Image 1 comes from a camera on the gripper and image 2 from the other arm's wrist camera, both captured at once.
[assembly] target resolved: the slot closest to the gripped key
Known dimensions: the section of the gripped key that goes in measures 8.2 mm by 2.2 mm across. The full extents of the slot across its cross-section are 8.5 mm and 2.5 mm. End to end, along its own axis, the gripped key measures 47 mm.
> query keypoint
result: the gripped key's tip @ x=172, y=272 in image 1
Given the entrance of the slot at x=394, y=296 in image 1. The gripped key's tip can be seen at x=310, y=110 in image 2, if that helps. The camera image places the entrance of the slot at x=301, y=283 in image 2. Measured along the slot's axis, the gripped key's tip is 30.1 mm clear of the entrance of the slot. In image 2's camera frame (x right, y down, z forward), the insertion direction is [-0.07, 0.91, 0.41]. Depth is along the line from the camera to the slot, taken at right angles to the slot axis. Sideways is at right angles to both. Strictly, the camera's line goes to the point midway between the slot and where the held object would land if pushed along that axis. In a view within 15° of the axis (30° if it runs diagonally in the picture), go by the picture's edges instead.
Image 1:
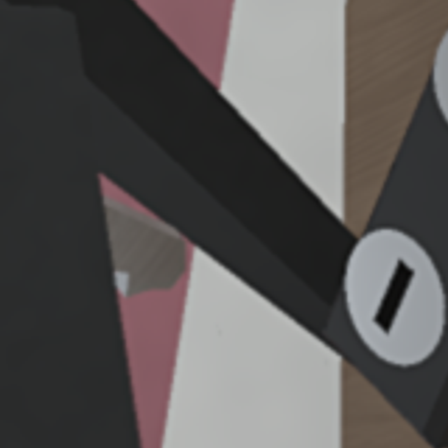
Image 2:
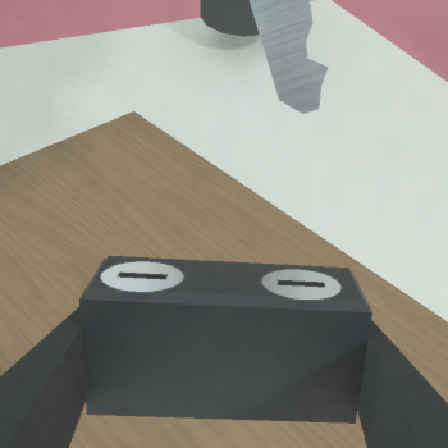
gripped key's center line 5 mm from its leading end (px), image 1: x=144, y=260
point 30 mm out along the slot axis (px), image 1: x=196, y=319
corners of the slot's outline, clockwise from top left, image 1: x=399, y=257, x=415, y=272, x=388, y=335, x=373, y=320
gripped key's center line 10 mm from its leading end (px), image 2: x=291, y=41
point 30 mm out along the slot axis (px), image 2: x=318, y=108
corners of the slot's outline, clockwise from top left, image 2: x=277, y=280, x=323, y=282, x=325, y=287, x=278, y=285
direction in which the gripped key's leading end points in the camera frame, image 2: [0.30, 0.86, 0.42]
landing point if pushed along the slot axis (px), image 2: x=293, y=294
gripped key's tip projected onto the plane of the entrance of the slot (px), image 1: x=369, y=253

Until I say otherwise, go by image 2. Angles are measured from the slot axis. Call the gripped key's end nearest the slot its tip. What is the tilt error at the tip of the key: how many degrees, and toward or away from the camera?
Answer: 3.7° away from the camera

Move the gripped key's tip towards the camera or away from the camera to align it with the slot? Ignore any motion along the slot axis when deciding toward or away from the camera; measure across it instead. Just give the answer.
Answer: away

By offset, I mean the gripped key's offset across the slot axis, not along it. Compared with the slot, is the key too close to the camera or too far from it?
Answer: Too close

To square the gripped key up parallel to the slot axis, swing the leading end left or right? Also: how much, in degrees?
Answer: 21.5° left

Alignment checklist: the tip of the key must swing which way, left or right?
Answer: left
